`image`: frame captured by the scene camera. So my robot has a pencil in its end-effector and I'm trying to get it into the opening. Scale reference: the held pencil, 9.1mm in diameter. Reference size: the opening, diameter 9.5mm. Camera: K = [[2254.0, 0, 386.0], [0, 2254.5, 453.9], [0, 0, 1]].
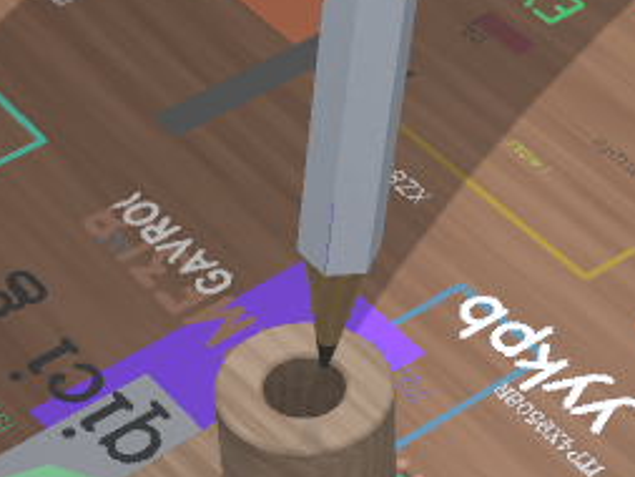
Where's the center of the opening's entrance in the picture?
(304, 384)

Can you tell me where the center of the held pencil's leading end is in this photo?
(324, 365)

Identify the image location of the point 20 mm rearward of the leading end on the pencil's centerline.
(340, 238)

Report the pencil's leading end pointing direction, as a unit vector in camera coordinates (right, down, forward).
[-0.11, 0.63, 0.77]

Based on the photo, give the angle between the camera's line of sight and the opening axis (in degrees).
43

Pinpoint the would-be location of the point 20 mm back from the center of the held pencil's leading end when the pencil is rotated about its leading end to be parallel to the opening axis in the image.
(317, 234)

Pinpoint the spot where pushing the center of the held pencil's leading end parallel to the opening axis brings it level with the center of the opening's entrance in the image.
(325, 386)

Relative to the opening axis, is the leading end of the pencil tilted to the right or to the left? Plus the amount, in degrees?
7° left

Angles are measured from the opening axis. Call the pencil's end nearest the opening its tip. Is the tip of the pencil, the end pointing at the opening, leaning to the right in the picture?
No

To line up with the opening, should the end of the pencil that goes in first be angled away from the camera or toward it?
toward

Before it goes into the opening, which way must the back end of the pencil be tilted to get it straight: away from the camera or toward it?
The back end must be tilted 2° away from the camera.
